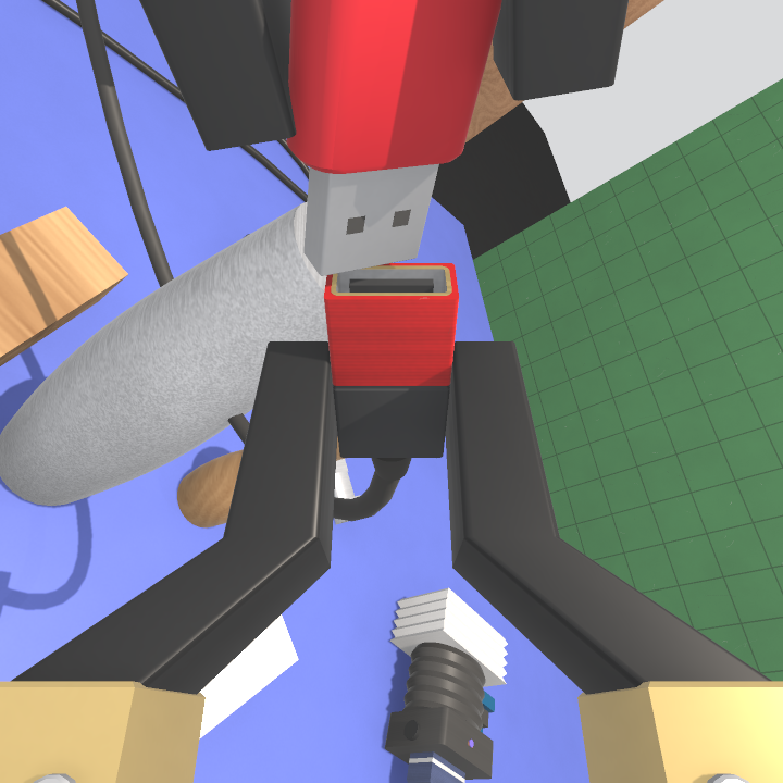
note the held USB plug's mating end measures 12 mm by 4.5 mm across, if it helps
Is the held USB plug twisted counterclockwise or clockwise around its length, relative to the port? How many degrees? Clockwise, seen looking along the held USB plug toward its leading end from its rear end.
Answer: Counterclockwise, 30°
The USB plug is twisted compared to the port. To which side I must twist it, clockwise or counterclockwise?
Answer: Clockwise
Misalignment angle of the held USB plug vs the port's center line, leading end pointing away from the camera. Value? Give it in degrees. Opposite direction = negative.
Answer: 3
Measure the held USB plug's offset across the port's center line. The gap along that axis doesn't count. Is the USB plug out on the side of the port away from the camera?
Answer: Yes
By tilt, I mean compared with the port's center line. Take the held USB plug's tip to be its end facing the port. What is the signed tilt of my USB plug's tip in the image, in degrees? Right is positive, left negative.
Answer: -10°
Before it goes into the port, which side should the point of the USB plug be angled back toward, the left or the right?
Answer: It should be angled back toward the right.
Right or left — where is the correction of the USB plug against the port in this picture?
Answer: Right
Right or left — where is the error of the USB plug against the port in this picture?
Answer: Left
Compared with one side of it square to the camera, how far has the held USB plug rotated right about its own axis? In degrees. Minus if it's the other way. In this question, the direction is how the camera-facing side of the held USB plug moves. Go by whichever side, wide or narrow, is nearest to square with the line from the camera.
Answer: 32
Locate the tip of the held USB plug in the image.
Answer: [361, 256]
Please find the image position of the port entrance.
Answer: [391, 280]
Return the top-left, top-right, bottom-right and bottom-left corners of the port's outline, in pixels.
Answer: [338, 268], [444, 268], [447, 292], [335, 292]
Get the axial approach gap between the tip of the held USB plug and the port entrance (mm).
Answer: 3 mm
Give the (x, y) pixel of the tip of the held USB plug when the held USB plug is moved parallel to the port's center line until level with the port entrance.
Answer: [362, 276]
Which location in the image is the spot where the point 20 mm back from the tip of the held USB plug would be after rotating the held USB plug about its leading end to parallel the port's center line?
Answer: [352, 51]
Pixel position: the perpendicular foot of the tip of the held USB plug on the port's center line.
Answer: [391, 260]
